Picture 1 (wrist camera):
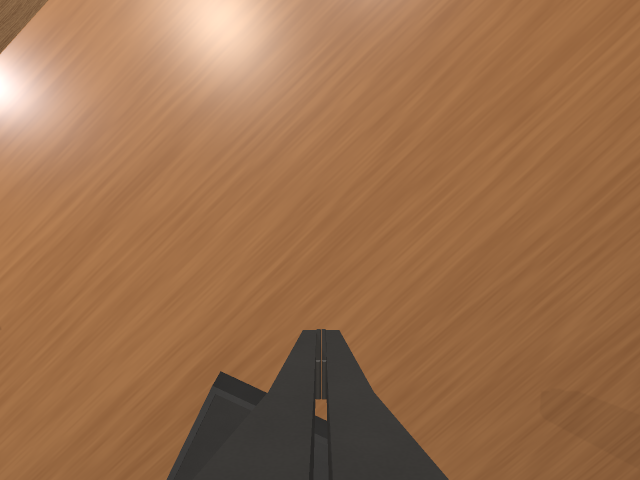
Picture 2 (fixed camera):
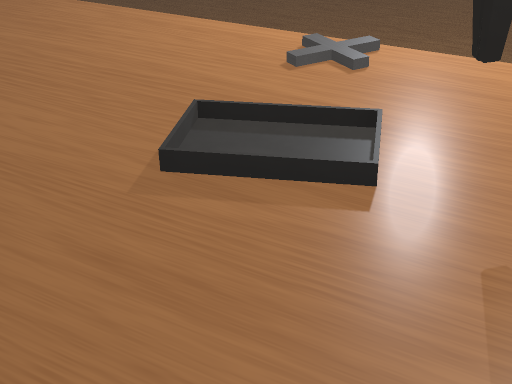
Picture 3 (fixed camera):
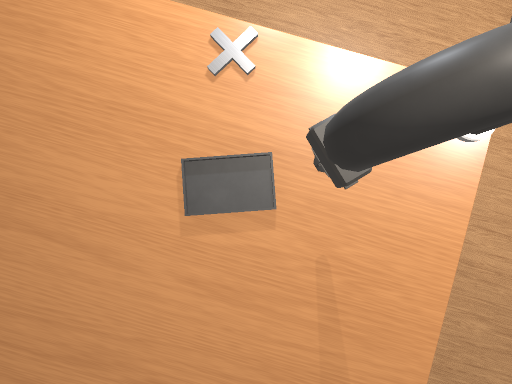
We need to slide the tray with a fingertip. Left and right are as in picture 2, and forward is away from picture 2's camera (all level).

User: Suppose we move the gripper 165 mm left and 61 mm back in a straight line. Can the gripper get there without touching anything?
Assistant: Yes.
